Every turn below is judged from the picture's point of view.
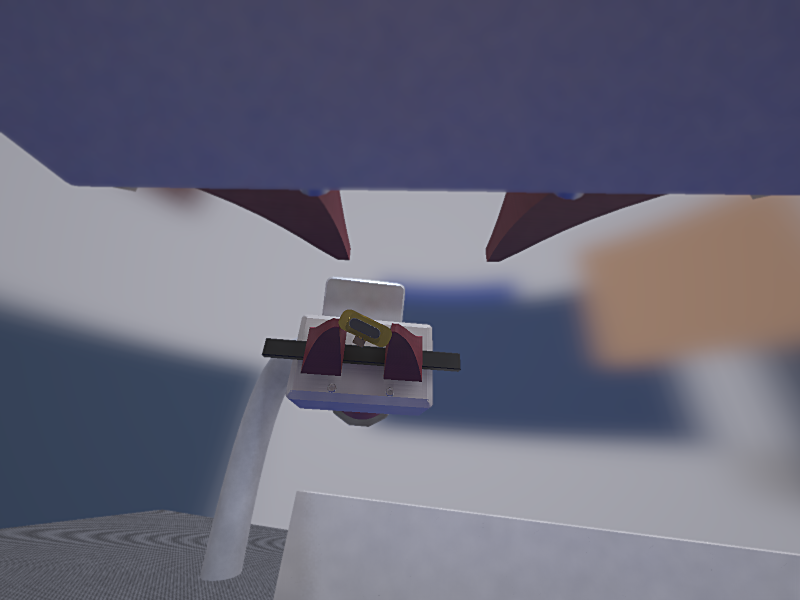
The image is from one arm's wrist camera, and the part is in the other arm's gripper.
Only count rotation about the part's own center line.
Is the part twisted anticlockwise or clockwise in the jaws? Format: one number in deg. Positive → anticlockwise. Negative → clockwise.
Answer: -20.8
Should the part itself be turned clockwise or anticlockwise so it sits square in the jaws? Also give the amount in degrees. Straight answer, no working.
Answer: Anticlockwise, 20.8 degrees
